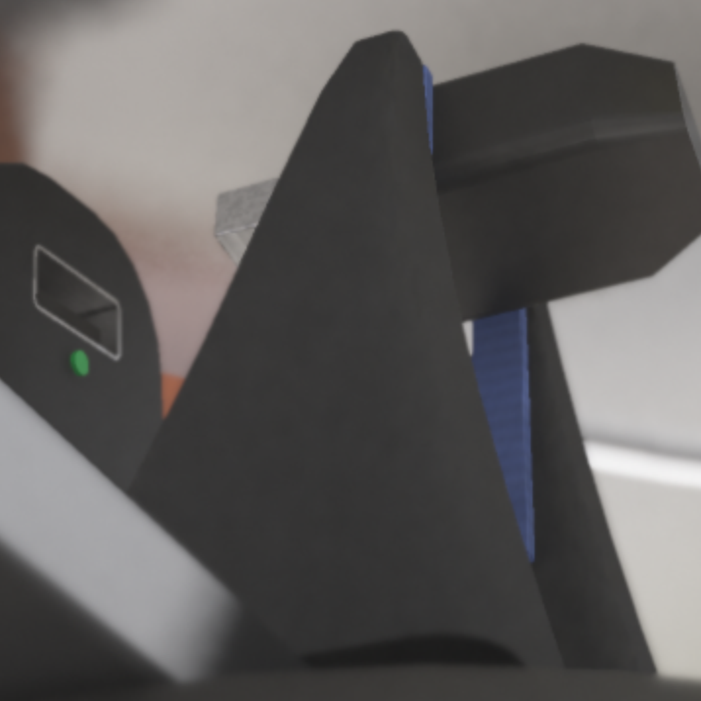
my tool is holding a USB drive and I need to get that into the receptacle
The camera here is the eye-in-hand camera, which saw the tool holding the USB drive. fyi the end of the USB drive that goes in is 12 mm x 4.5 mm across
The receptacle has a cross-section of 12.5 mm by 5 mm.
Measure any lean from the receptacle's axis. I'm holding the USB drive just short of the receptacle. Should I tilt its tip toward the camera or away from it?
Away from the camera.

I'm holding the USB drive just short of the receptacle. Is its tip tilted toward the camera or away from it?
Toward the camera.

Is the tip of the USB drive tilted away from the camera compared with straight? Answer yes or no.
no

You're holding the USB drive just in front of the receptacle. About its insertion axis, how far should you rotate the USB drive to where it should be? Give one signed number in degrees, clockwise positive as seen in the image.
-13°
